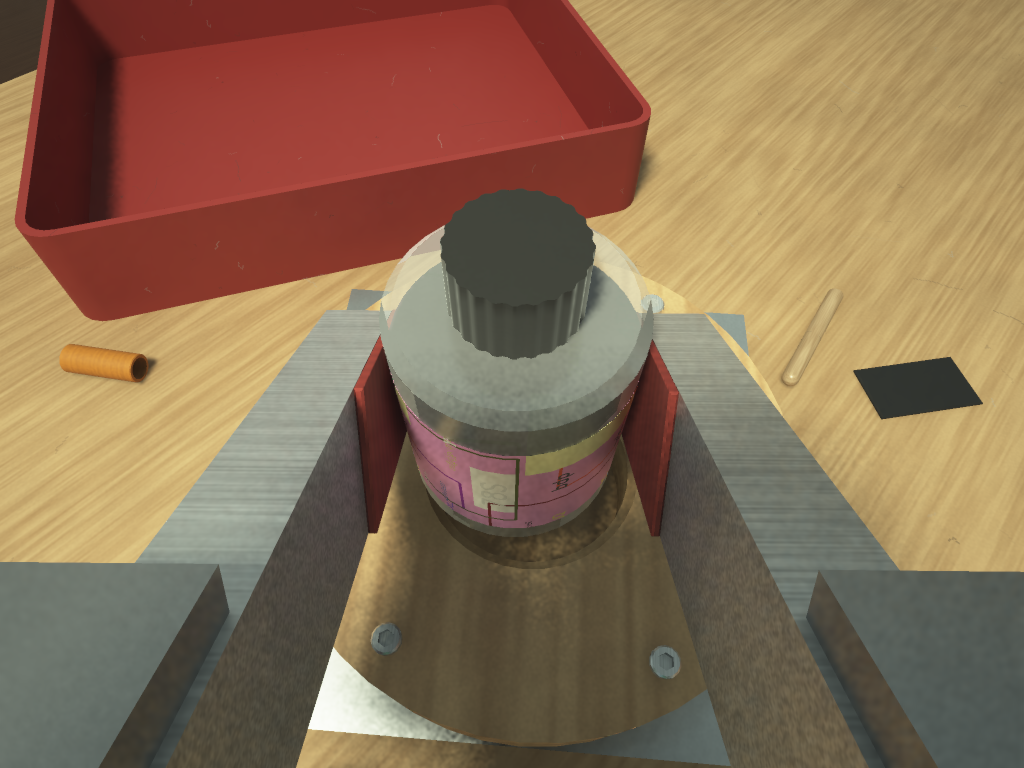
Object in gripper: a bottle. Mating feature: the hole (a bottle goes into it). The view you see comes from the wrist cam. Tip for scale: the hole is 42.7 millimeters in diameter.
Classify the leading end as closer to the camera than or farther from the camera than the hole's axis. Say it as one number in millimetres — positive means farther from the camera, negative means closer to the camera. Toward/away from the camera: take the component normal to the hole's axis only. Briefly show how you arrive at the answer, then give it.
Leading end at [513, 445], hole at [530, 461]
Gap along the axis ≈ 6.8 mm
Pushed straight in, it lands at [513, 458]
Its miss has a component of 2.0 px farther from the camera
Scale that way ≈ 4.23 px/mm
Offset = 2.0 / 4.23 = 0.5 mm
Answer: 0.5

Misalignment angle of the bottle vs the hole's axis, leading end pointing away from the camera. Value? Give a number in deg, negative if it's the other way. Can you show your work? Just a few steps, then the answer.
Leading end at [513, 445]
50 mm back along its center line: [516, 297]
If it were straight, that would be at [516, 298]
The difference has a component of 1.4 px farther from the camera
At about 5.54 px/mm, that's 1.4 / 5.54 = 0.3 mm
Its tail end leans asin(0.3 / 50) = 0° that way
Answer: 0

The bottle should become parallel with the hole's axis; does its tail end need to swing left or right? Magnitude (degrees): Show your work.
Leading end at [513, 445]
50 mm back along its center line: [516, 297]
If it were straight, that would be at [516, 298]
The difference has a component of 0.1 px left
At about 6.92 px/mm, that's 0.1 / 6.92 = 0.0 mm
Its tail end leans asin(0.0 / 50) = 0° that way
Answer: 0°
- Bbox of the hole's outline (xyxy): [432, 377, 628, 559]
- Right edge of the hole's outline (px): [628, 466]
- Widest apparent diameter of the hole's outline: 196 px
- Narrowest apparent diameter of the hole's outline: 180 px
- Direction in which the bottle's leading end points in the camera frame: [-0.01, 0.51, 0.86]
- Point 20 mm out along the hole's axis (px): [534, 419]
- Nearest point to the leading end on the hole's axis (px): [531, 448]
